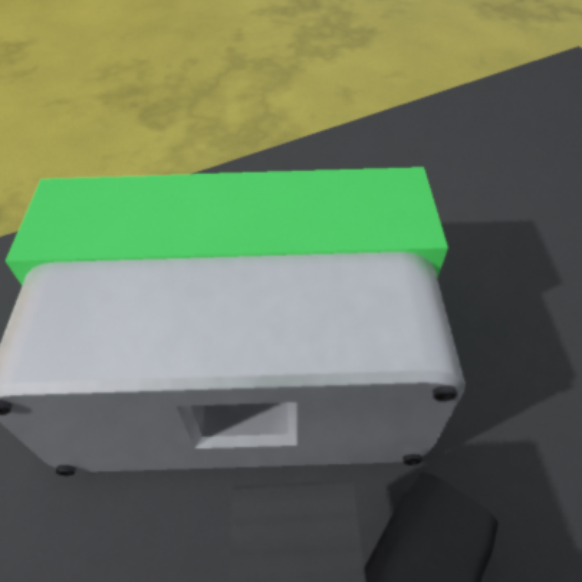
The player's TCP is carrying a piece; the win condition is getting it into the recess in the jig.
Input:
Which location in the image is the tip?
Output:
[293, 500]
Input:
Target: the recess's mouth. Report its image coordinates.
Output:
[241, 427]
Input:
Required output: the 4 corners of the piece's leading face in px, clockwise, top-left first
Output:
[237, 485], [347, 479], [341, 512], [246, 517]
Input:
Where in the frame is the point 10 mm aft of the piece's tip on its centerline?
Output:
[296, 566]
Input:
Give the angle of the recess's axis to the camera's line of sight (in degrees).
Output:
69
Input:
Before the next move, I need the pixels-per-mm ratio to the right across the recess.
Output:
4.6
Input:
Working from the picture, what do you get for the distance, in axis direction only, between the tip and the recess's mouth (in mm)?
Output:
18.5
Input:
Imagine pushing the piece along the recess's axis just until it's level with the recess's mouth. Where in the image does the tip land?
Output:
[290, 399]
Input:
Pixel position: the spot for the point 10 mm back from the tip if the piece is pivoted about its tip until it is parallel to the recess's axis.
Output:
[295, 566]
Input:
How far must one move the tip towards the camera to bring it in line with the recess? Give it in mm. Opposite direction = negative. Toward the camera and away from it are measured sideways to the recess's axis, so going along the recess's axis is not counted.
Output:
-14.1
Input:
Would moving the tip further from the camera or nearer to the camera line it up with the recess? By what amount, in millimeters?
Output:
14.1 mm further
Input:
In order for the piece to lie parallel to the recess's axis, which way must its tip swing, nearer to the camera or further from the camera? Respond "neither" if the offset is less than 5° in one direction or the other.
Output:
neither
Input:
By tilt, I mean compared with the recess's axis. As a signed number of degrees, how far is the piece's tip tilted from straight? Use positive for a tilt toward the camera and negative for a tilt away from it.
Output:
-2°
